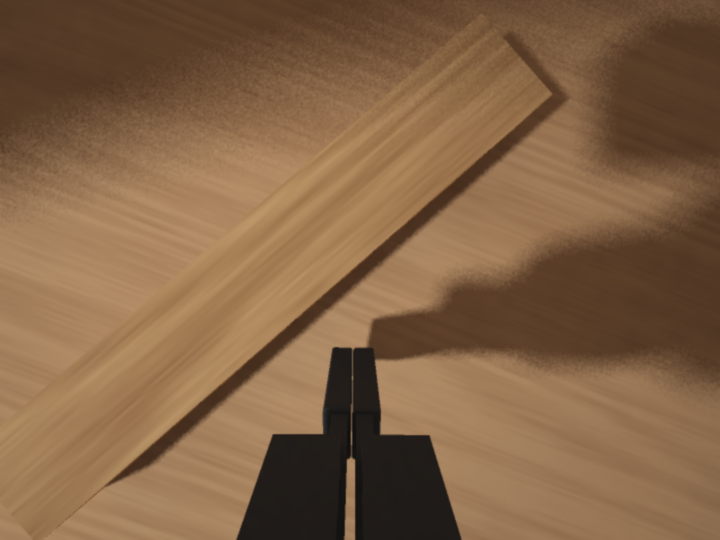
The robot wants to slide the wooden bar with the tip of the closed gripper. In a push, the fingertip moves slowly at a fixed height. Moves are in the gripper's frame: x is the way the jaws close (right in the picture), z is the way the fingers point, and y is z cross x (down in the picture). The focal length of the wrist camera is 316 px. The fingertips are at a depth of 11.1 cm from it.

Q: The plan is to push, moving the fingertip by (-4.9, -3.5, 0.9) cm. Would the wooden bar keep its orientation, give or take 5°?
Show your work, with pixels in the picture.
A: The push goes from (352, 366) to (214, 261).
In the picture, it goes mostly left.
The center of mass is at (275, 272).
The push's line passes below the center of mass.
Pushing left, below the center of mass, turns it clockwise.
Answer: No.
